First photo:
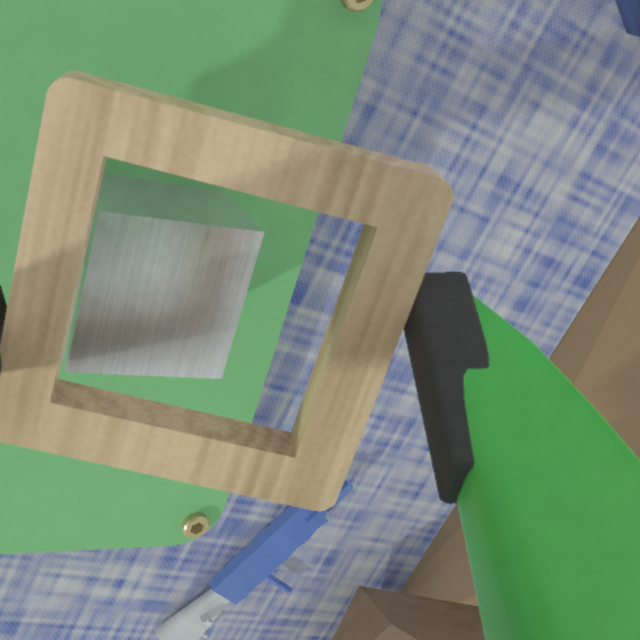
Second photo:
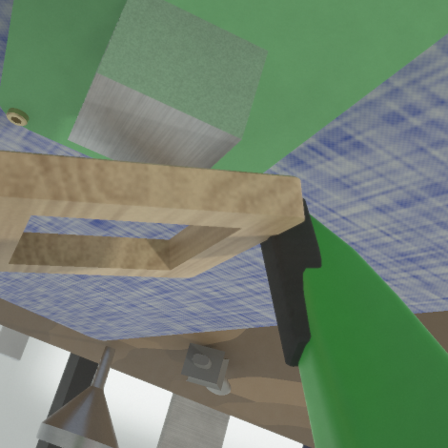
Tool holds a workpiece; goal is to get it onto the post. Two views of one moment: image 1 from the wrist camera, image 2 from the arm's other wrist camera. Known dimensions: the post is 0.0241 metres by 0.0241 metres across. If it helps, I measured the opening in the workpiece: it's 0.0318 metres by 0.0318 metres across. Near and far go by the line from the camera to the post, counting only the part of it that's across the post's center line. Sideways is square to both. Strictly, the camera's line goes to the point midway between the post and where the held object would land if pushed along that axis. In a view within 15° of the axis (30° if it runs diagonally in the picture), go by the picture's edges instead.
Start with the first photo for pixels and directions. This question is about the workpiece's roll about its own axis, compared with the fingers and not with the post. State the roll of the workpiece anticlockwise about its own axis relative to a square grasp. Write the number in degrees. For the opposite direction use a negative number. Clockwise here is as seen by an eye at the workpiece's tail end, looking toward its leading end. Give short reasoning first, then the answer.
Across its leading end, its midline runs from x=24, y=254 to x=380, y=341
Square in the fingers, that would run from x=22, y=302 to x=390, y=295
So it's rolled about 16° clockwise
=> -16
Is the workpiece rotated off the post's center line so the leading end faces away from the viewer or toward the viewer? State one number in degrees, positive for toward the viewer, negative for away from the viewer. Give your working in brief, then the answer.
Leading end at x=206, y=298
10 mm back along its center line: x=206, y=331
If it were straight, that would be at x=235, y=336
The difference has a component of 17.8 px toward the viewer
At about 7.0 px/mm, that's 17.8 / 7.0 = 2.5 mm
Its tail end leans asin(2.5 / 10) = 14° that way, so its leading end points away from the viewer
=> -14
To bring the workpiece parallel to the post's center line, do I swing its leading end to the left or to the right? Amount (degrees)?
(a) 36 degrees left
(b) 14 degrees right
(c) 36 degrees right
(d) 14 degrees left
d
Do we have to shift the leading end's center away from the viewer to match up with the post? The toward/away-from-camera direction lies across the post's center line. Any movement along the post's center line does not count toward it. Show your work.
The first photo: leading end at x=206, y=298, post at x=165, y=301
The second photo: leading end at x=112, y=212, post at x=146, y=139
Let g be the gap along the axis, d the offset away from the first photo's camera, and s the offset to the right in the first photo
s ≈ 4.7 mm
In the first photo it looks 2.5 mm out along the axis: 0.53 g + 0.85 d - 0.03 s = 2.5
In the second photo it looks 13.4 mm out along the axis: 0.87 g - 0.39 d + 0.29 s = 13.4
Solving: g = 11.9 mm, d = -4.3 mm
=> Yes
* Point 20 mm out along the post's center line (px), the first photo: x=214, y=375
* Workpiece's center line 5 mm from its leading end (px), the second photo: x=113, y=240
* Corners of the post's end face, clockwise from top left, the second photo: x=96, y=72, x=241, y=139, x=185, y=191, x=67, y=139
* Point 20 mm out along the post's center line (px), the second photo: x=108, y=245
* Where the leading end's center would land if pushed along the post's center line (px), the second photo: x=134, y=153
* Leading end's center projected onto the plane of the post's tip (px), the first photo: x=177, y=260
